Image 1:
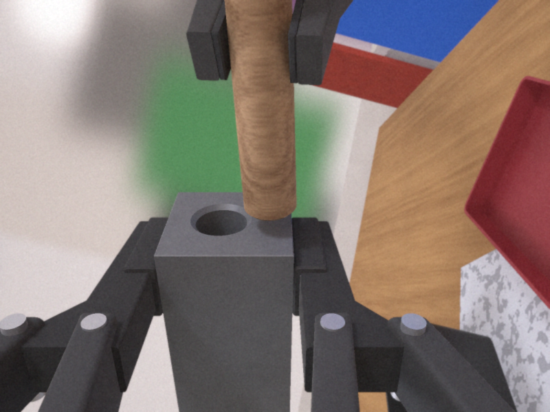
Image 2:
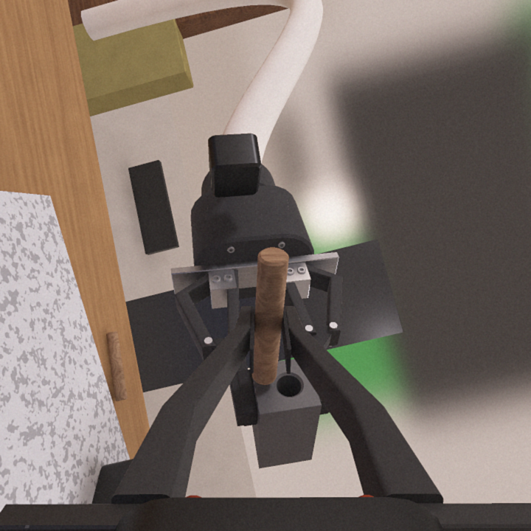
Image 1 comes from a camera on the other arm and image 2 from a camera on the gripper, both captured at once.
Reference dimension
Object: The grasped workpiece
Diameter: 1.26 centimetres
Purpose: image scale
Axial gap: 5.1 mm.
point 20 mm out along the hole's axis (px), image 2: [291, 360]

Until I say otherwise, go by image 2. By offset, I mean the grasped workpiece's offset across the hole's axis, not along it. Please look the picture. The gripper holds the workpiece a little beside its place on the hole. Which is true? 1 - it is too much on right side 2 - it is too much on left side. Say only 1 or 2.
2

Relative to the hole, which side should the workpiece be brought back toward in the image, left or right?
Right
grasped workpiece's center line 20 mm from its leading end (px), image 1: [266, 131]

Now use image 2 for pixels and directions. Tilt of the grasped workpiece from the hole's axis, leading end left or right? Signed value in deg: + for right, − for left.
-2

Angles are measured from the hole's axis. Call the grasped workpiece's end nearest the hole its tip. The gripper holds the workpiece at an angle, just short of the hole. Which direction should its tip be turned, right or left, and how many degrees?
Right, 2 degrees
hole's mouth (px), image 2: [288, 384]
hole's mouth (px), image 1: [221, 218]
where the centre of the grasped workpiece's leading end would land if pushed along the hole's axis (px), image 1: [270, 226]
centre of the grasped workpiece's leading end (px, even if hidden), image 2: [264, 375]
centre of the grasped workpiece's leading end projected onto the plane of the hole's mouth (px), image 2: [264, 381]
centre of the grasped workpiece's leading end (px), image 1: [270, 208]
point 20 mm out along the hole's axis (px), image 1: [216, 145]

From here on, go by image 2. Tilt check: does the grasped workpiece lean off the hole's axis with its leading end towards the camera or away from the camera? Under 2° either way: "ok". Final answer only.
towards

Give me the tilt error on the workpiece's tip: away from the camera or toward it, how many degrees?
Toward the camera, 3°
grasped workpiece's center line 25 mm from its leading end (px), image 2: [266, 342]
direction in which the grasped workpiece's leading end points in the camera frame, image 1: [0.04, 0.84, 0.53]
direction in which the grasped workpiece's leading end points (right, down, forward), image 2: [-0.05, 0.80, 0.60]

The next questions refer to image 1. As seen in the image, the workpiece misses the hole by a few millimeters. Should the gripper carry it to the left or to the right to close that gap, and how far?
To the left, 12.2 mm
